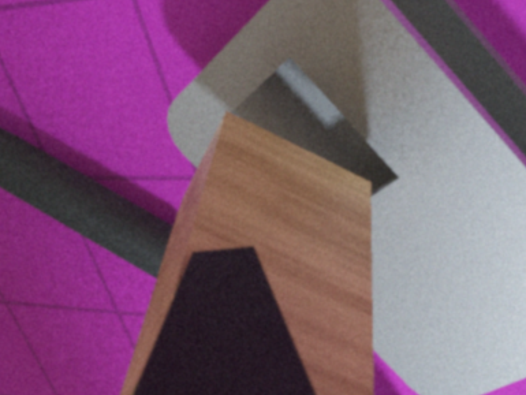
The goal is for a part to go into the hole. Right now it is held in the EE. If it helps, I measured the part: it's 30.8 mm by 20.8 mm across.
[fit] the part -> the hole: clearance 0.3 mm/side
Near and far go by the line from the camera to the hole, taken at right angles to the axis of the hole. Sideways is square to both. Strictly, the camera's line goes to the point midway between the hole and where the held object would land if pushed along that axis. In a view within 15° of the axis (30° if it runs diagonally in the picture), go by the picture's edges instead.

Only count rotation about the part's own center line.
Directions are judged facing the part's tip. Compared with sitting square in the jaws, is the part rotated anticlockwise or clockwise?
Anticlockwise
